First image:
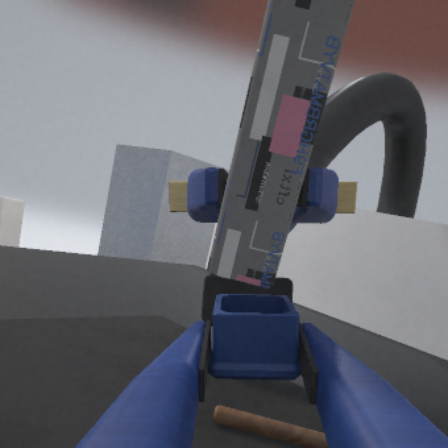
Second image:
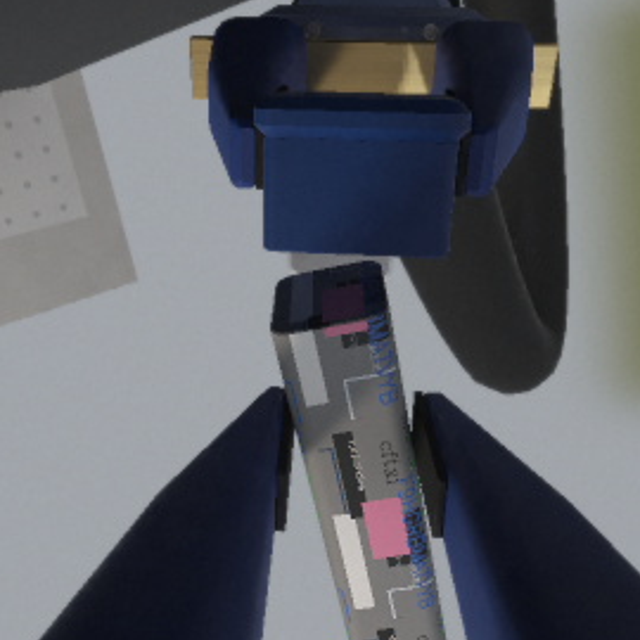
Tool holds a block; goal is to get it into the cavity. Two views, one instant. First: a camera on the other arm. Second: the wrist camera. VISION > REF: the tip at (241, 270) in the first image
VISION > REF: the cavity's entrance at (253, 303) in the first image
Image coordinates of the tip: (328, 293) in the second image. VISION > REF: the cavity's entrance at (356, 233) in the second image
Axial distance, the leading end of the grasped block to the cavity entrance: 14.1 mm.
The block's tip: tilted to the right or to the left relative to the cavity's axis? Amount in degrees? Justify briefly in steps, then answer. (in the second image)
Tip at (328, 293)
50 mm back along its center line: (369, 490)
If it were straight, that would be at (320, 508)
The difference has a component of 49.0 px to the right
At about 4.38 px/mm, that's 49.0 / 4.38 = 11.2 mm
Its back end leans asin(11.2 / 50) = 13° that way, so its tip points to the left
Answer: Left, 13°
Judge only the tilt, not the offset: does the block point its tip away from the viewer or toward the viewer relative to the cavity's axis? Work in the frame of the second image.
Toward
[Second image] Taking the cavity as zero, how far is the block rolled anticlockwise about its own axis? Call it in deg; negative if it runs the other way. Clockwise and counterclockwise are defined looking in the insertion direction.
-3
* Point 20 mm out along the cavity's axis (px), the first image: (255, 251)
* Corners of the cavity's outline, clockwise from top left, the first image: (222, 294), (282, 295), (292, 313), (219, 312)
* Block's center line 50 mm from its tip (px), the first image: (278, 124)
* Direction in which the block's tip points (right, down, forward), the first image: [-0.22, 0.91, 0.34]
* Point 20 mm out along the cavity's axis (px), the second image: (351, 336)
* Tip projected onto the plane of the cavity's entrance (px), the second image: (330, 224)
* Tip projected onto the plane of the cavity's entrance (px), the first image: (240, 308)
